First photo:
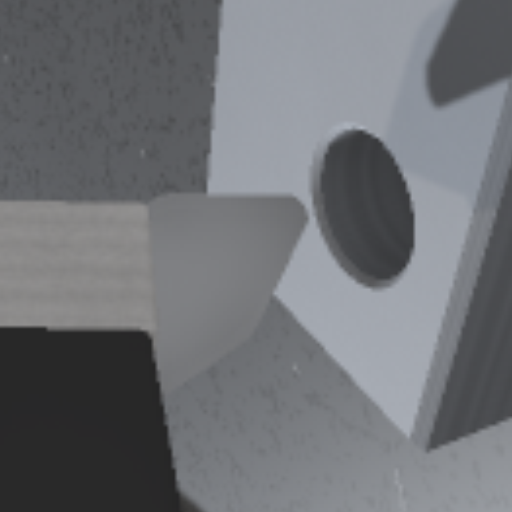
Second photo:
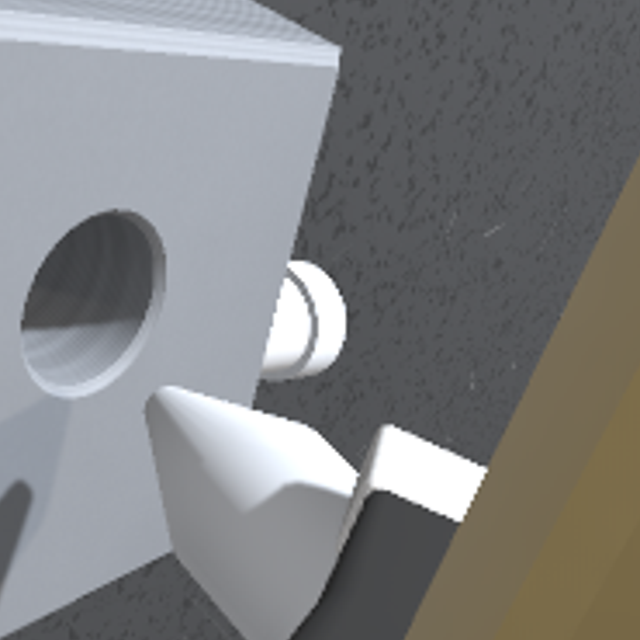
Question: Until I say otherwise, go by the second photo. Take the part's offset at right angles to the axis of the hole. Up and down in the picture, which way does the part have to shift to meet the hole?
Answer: Up

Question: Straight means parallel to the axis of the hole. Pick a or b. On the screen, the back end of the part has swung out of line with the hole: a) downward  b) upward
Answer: a

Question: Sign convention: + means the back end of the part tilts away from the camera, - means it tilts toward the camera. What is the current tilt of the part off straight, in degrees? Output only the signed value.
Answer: -14
